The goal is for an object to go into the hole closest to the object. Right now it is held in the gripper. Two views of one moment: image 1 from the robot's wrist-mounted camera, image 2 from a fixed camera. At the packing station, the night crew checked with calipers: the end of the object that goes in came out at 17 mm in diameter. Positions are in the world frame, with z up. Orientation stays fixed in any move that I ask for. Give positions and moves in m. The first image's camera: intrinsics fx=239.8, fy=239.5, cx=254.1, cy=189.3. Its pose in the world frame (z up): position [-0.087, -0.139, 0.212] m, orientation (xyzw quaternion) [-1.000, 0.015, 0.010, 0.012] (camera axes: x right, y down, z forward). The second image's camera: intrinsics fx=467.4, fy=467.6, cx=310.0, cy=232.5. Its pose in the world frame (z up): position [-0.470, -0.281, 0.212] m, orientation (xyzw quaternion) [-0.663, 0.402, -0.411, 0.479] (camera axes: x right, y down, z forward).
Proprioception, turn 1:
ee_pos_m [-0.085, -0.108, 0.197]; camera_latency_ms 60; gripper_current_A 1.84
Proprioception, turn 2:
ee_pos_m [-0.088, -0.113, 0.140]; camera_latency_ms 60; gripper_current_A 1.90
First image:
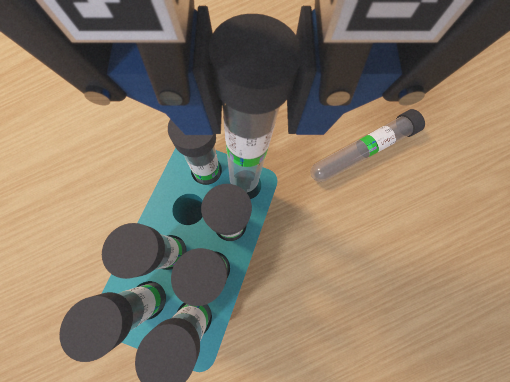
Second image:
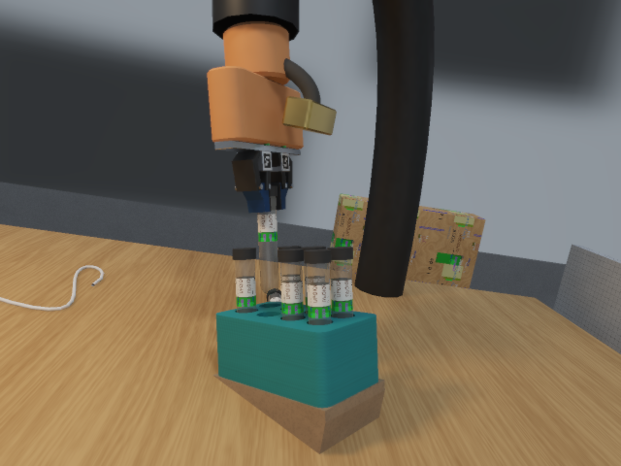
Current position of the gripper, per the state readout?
[-0.088, -0.113, 0.140]
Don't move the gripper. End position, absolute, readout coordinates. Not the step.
[-0.088, -0.113, 0.140]
